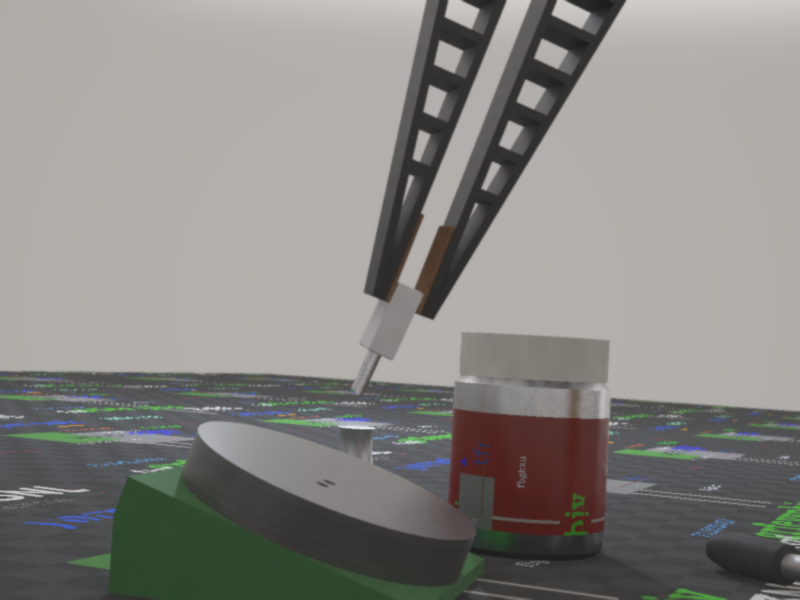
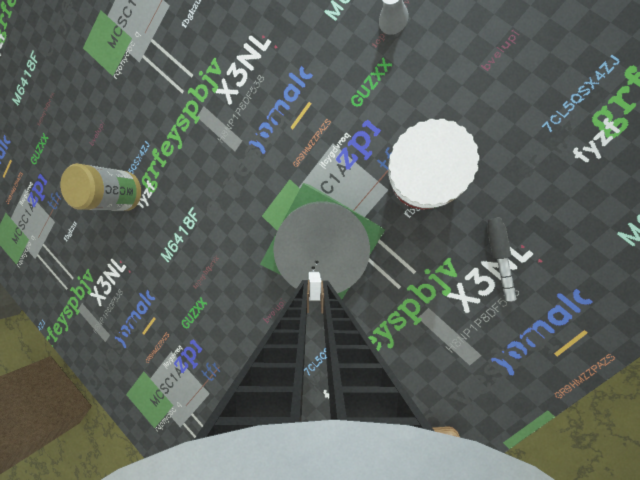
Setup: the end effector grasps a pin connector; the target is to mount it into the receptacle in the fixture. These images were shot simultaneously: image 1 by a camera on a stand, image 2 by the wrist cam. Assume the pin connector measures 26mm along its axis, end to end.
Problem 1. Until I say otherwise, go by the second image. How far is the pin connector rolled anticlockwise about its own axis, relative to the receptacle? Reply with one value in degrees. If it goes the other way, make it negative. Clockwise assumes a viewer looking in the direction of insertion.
+27.3
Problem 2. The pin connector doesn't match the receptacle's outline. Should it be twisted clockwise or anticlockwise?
clockwise
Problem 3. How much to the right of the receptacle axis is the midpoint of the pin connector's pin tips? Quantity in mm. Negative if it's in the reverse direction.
-1
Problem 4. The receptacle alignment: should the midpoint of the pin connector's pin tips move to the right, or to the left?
Right
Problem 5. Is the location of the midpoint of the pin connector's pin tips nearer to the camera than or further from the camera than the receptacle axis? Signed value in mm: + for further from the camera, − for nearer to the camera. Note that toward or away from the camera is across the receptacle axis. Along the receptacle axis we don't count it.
0
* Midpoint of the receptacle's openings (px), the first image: [326, 483]
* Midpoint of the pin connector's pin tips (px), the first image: [357, 392]
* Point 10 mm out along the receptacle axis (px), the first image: [342, 441]
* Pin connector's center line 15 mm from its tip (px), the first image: [385, 330]
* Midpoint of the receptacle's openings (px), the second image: [314, 265]
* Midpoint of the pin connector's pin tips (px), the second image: [312, 275]
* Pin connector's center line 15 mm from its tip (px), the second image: [314, 284]
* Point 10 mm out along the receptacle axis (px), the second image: [314, 270]
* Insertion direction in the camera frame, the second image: [0.00, -0.25, 0.97]
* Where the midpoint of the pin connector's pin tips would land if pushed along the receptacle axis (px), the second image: [313, 265]
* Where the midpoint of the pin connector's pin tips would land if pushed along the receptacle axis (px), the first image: [322, 482]
